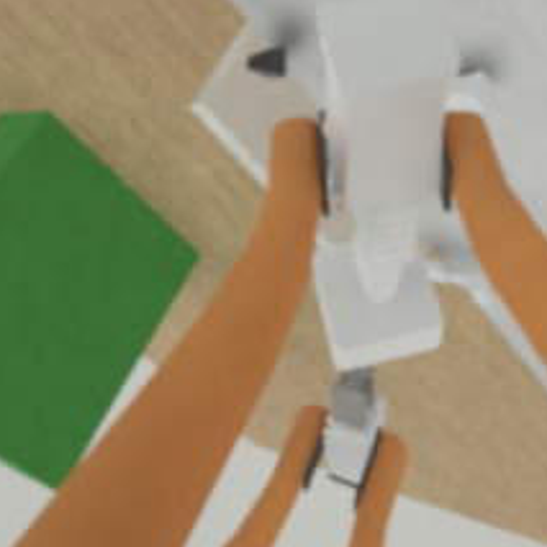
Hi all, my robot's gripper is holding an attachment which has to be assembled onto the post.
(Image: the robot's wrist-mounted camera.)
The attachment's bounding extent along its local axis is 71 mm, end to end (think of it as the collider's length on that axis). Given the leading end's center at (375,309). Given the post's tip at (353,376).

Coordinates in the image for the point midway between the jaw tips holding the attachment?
(377,128)
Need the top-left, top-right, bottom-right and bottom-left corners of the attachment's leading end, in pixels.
(313,275), (409,252), (441,347), (337,373)
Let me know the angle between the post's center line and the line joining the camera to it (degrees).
21°
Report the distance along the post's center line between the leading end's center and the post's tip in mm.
28 mm
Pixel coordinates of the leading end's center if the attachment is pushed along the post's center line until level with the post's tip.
(373,372)
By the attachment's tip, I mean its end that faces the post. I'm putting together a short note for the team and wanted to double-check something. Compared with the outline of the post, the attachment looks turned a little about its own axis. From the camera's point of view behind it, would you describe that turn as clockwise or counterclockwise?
Counterclockwise
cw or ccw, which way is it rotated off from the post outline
ccw
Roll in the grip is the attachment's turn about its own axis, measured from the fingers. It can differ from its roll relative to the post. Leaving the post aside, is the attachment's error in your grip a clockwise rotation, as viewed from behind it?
No
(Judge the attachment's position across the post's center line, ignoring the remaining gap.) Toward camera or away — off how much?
1 mm away from the camera.
